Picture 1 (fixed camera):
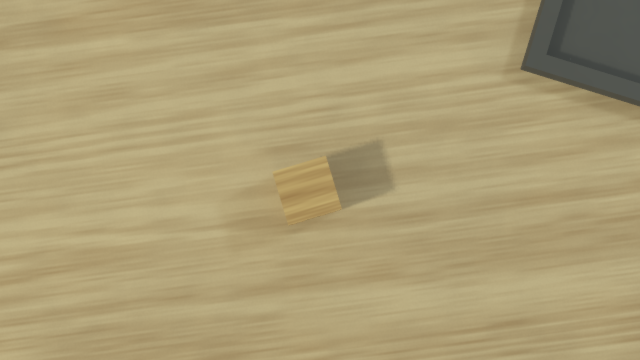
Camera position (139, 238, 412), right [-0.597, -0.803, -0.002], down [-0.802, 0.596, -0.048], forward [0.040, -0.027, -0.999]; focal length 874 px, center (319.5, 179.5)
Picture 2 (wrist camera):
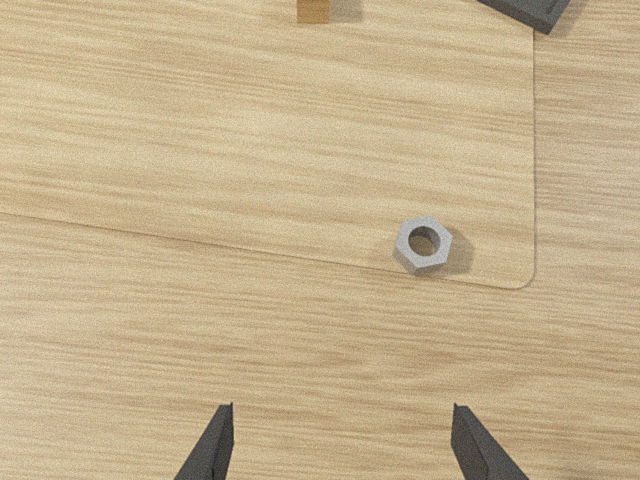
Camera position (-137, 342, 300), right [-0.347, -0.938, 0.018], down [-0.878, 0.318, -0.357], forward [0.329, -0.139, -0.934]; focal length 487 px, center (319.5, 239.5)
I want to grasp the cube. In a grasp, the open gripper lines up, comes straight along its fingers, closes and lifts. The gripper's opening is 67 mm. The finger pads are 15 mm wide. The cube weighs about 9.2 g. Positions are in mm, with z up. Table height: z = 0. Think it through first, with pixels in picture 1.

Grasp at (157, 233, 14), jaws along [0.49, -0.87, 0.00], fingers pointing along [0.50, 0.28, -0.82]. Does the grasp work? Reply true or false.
Open fingertips: (277, 252) and (337, 118)
Their height above the table: 14 mm
Way in: clear.
The fingers overlap it by 18 mm from their tips.
Width at the pads: 34 mm
Once gripped, the pads press on it head-on.
Weight: about 9.2 g
Center of mass: (307, 191)
The pads can hold that.
Answer: true
